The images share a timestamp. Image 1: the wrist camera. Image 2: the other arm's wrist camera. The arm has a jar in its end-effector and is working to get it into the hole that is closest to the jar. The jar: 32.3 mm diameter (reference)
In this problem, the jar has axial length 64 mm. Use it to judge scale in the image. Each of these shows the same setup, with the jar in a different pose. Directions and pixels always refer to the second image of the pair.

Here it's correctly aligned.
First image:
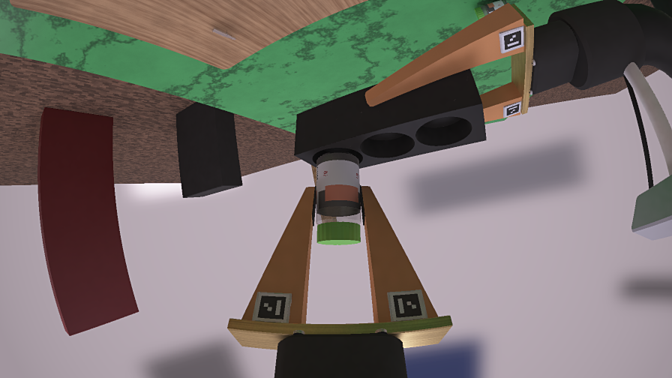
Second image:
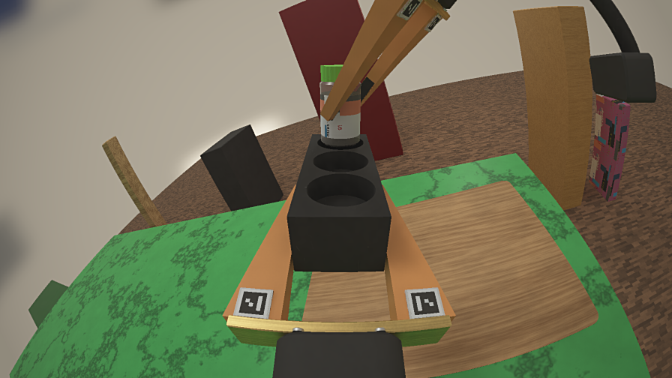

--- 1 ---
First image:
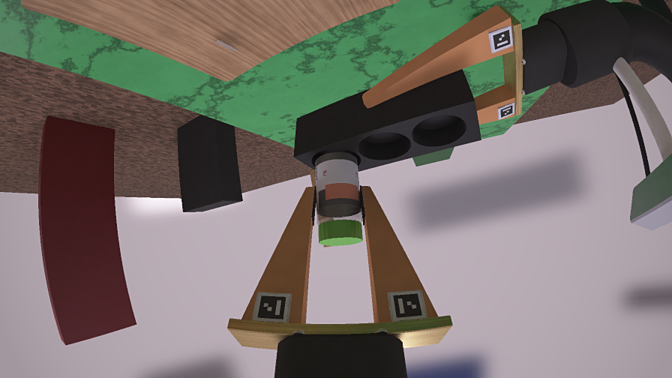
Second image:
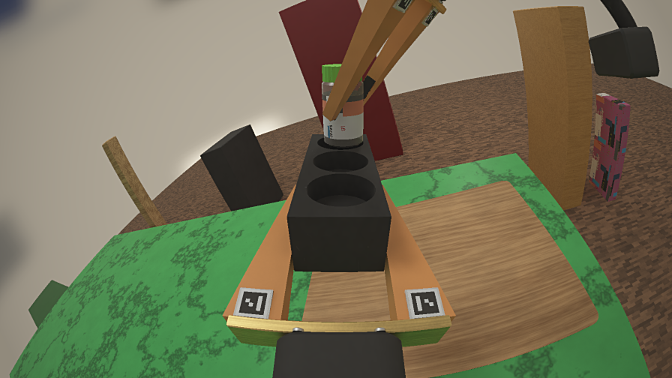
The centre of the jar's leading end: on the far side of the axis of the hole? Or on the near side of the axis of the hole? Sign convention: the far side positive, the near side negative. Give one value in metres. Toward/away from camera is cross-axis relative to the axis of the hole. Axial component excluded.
-0.002
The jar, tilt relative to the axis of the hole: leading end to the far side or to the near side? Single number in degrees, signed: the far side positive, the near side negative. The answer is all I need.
2
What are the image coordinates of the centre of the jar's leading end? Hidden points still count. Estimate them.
(343, 141)
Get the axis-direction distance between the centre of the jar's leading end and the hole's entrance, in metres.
0.001 m
